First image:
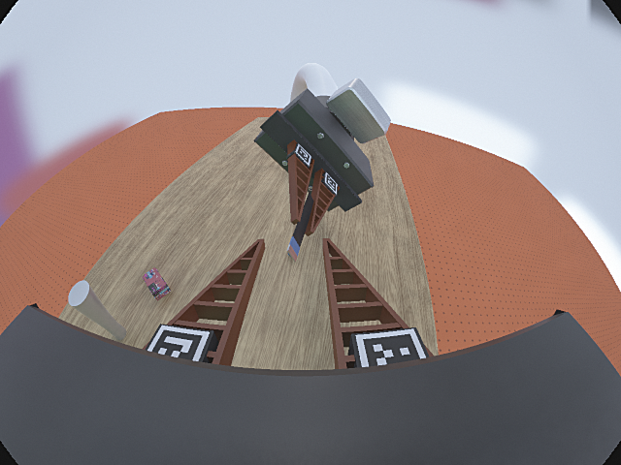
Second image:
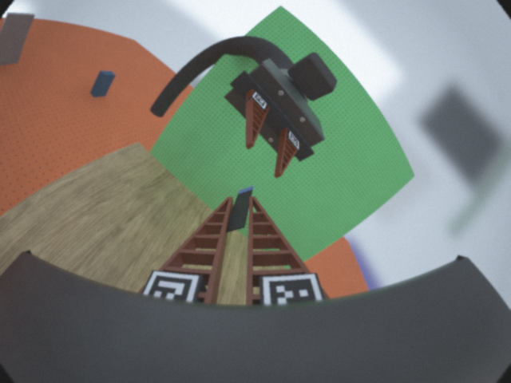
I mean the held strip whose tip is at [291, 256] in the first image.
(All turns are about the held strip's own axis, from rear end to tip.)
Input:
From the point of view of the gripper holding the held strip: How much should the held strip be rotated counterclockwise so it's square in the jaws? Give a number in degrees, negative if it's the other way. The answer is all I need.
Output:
-20

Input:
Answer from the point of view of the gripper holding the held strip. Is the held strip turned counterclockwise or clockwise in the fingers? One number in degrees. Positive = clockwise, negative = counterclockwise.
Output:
-20

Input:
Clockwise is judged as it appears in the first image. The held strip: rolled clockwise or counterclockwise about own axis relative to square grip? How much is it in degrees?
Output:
Clockwise, 20°
